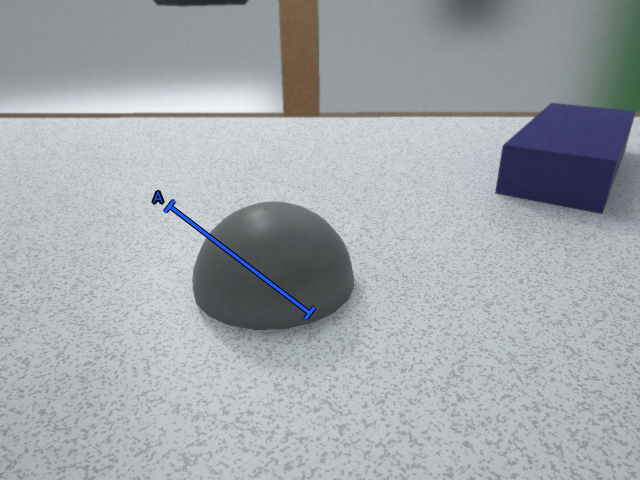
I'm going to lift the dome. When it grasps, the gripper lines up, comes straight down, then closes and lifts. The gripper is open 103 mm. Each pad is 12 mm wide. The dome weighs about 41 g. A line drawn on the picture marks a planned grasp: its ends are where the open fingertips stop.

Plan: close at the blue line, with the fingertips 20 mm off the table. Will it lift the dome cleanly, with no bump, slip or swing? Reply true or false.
false
